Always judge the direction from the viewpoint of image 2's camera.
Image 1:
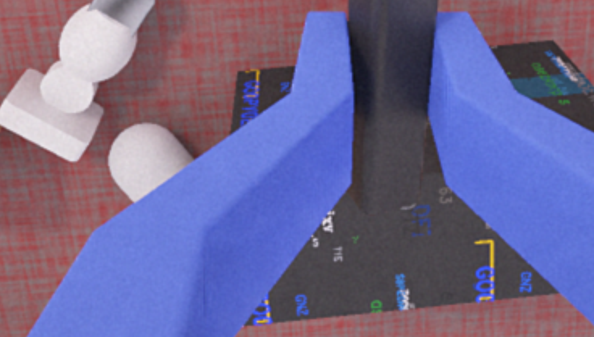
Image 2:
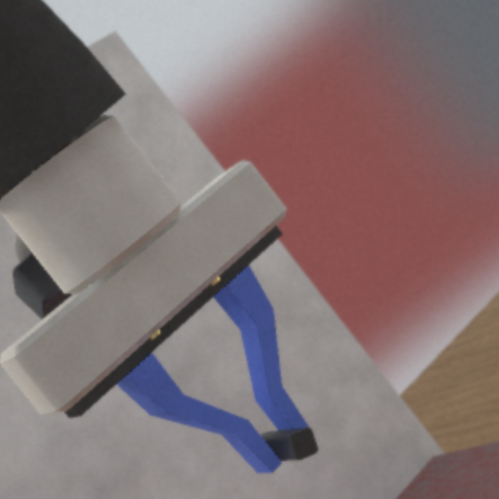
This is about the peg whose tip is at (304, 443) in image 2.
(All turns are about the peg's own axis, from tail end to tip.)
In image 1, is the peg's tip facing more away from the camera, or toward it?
away

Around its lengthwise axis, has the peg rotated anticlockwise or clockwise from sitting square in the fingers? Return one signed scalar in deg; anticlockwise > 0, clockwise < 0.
-22
